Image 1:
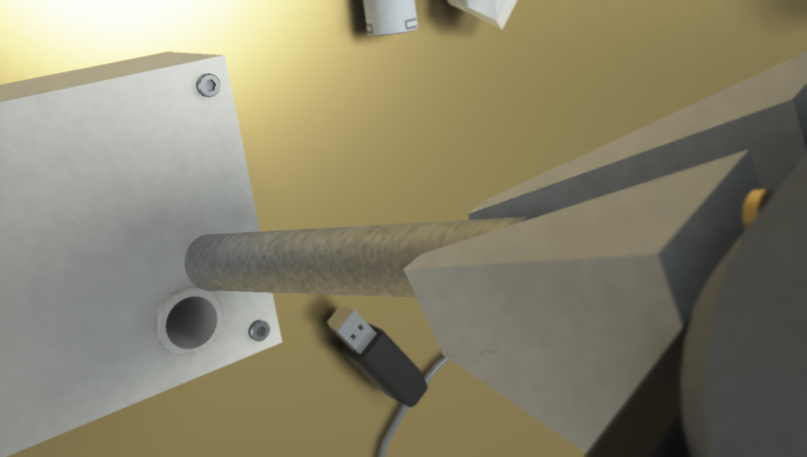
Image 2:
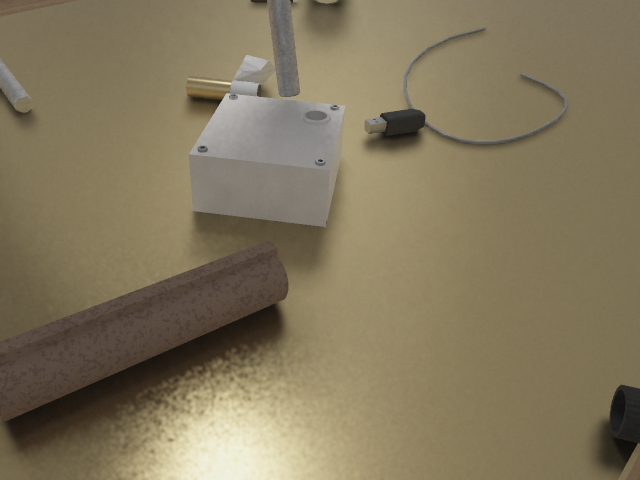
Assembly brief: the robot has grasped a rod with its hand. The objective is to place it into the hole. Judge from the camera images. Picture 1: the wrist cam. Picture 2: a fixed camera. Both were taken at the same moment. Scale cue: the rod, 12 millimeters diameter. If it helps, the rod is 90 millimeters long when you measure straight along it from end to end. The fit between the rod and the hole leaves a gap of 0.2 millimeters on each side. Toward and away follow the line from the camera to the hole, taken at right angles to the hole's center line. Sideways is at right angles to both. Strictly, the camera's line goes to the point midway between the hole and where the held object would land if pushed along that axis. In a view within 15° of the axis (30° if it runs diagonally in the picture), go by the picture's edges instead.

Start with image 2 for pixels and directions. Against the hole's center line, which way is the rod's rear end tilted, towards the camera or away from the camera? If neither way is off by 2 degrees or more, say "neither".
away

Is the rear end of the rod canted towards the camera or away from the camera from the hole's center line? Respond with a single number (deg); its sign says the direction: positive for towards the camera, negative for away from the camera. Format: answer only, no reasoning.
-11

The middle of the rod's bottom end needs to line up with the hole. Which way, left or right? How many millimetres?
15.0 mm right

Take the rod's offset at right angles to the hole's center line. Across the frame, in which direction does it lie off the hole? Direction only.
left

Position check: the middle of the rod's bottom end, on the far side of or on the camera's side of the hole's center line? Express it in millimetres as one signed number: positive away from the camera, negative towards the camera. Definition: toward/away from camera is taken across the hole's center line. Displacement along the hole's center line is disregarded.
5.4

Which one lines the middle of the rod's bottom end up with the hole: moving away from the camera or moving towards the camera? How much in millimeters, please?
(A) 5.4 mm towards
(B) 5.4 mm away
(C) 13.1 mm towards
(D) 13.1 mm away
A

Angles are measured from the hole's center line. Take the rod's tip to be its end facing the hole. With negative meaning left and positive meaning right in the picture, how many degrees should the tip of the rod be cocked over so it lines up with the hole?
-9°

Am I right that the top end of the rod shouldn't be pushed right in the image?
No
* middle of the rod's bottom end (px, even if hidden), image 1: (208, 262)
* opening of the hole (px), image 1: (192, 322)
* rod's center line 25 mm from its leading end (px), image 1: (274, 261)
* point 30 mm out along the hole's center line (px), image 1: (252, 363)
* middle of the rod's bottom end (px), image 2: (289, 94)
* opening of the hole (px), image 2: (316, 115)
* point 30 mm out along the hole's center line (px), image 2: (319, 62)
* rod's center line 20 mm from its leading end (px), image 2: (285, 57)
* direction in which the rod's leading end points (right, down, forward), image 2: [0.10, 0.90, 0.43]
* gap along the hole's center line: 9.0 mm
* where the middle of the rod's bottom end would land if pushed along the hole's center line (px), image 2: (289, 109)
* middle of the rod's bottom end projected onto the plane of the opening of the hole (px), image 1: (191, 253)

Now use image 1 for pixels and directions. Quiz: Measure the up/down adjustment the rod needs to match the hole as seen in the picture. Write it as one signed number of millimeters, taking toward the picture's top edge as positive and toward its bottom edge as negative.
-13.0 mm

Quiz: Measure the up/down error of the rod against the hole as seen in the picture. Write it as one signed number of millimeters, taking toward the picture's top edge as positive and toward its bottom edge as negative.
+13.0 mm
